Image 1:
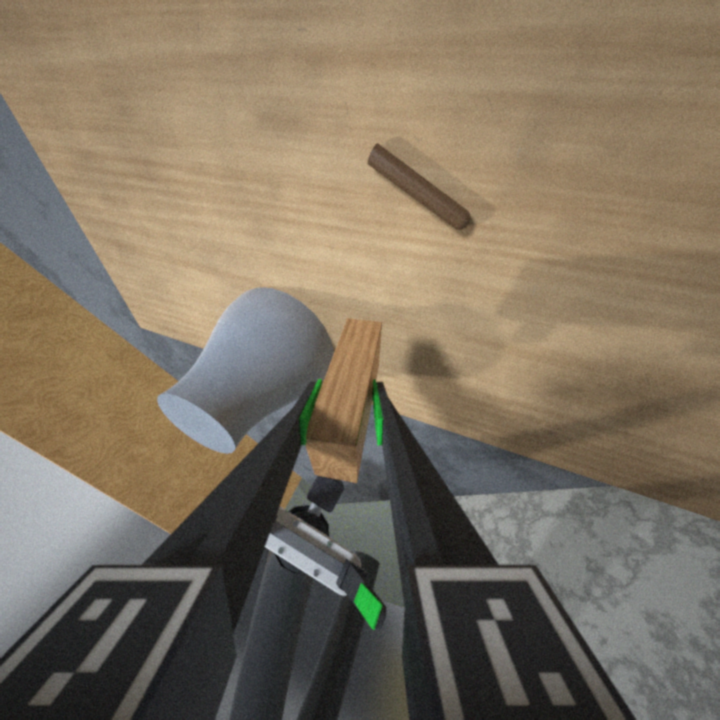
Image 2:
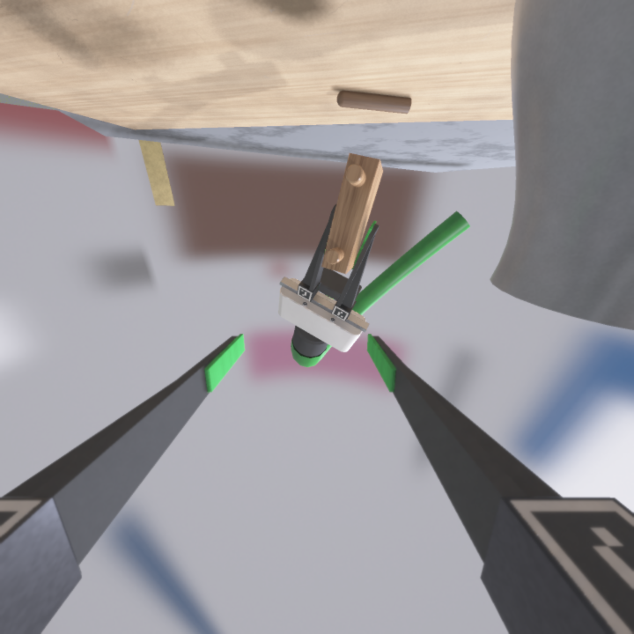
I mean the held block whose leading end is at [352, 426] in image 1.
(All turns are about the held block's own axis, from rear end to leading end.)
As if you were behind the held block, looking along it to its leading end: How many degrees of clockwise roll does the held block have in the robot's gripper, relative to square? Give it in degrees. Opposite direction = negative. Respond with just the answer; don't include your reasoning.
11
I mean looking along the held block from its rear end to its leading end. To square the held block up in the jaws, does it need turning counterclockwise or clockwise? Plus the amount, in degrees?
11° counterclockwise
